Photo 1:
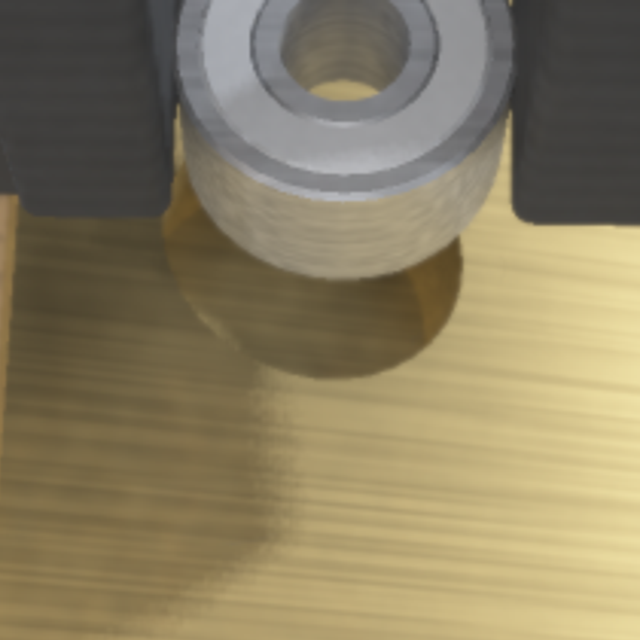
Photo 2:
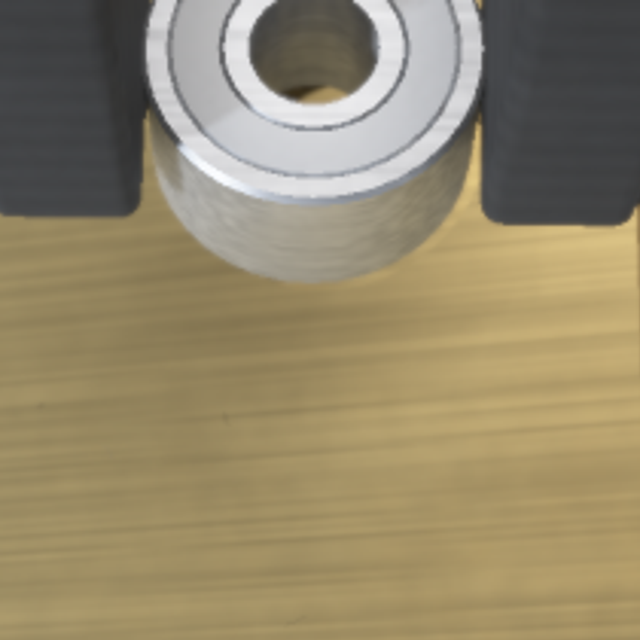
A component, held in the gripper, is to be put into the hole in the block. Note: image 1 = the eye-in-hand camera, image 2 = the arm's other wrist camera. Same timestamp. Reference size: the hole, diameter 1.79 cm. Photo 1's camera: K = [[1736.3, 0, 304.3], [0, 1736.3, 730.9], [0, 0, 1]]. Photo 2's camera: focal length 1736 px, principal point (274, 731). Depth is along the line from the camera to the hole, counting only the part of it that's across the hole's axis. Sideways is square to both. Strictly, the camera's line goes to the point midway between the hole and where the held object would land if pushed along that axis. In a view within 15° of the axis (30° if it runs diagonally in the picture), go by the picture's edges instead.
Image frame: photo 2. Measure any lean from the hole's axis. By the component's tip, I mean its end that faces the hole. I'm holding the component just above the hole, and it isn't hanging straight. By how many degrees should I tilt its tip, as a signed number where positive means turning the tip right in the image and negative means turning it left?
14°
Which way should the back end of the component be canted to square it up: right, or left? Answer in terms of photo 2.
It should be canted left.
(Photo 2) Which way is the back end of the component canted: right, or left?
It's canted right.
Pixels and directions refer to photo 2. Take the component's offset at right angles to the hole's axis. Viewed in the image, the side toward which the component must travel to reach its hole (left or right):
Right
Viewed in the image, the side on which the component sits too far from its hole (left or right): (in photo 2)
Left
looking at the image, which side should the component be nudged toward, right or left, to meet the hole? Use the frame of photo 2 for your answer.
right
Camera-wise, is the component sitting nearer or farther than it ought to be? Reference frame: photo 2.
nearer
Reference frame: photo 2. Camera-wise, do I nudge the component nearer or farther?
farther
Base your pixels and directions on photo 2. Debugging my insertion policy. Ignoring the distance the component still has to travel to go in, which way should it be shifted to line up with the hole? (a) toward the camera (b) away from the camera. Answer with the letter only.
b
